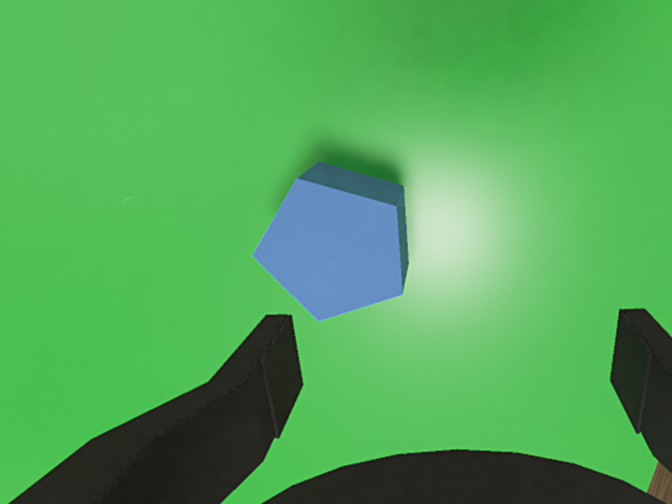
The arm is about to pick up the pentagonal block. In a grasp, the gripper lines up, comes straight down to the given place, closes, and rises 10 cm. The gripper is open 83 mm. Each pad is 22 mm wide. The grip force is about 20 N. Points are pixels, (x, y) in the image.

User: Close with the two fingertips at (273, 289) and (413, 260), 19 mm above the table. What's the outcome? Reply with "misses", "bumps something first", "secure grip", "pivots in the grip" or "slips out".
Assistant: secure grip
